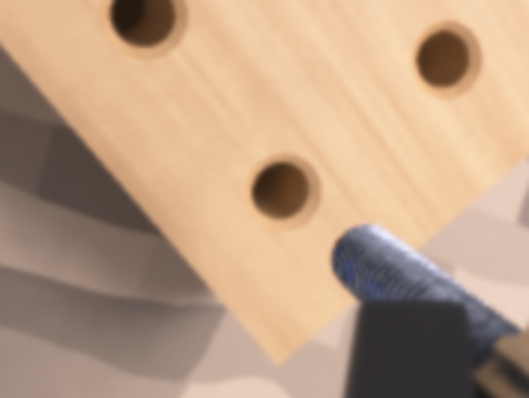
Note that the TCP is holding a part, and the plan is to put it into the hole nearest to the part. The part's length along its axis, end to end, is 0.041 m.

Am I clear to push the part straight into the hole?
Yes. It's lined up and straight, so slide it straight in.
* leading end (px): [361, 256]
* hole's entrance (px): [283, 193]
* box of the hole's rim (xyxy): [253, 163, 312, 222]
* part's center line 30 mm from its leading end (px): [524, 391]
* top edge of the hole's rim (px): [282, 163]
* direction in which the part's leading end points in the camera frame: [-0.35, -0.23, 0.91]
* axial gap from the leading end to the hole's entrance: 27 mm
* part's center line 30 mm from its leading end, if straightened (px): [524, 392]
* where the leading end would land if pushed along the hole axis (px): [283, 190]
